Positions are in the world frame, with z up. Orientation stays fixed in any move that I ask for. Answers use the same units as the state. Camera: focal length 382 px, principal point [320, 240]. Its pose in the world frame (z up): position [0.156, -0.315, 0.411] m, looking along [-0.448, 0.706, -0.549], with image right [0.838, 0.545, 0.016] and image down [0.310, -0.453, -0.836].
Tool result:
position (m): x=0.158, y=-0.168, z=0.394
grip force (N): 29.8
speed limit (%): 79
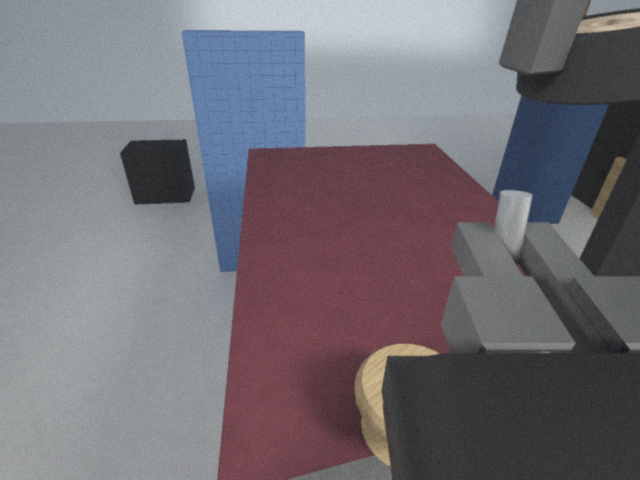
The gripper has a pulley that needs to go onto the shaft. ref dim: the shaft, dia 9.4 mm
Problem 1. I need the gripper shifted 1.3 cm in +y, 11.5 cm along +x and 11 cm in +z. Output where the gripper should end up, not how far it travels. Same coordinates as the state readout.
x=0.273, y=-0.155, z=0.504
